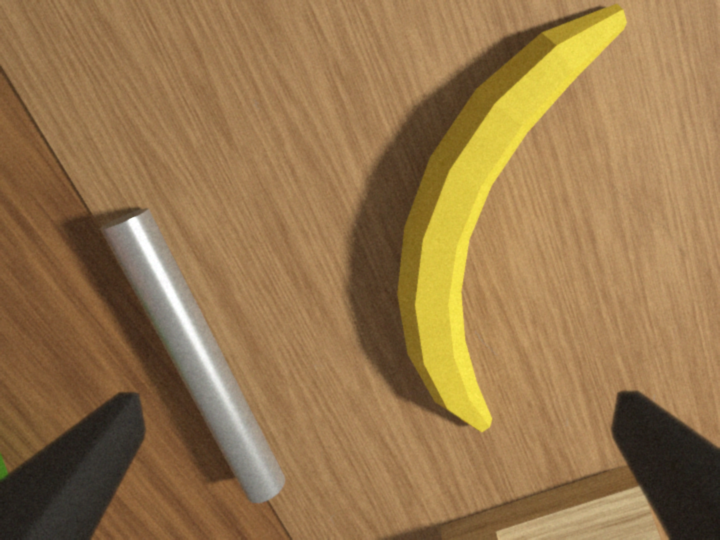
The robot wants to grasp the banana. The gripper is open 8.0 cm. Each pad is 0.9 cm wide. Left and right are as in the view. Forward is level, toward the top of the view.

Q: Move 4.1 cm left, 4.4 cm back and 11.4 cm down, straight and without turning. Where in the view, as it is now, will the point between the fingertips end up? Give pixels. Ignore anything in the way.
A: (265, 328)

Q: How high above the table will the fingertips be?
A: 4.0 cm

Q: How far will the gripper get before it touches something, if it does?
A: All the way
